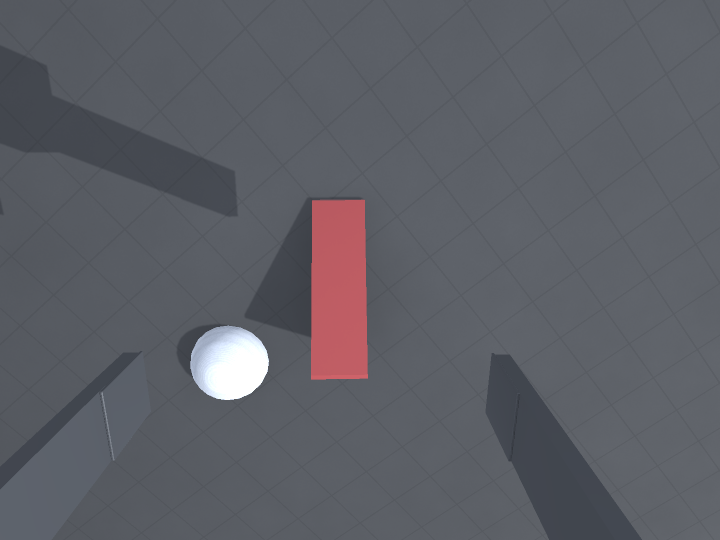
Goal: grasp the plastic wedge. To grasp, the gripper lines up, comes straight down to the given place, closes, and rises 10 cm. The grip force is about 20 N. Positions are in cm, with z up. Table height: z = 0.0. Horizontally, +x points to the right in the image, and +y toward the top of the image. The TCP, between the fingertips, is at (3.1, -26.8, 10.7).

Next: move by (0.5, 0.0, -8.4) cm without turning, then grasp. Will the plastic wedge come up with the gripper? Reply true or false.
true

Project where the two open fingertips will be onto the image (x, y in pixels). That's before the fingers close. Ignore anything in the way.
(237, 288) and (446, 289)
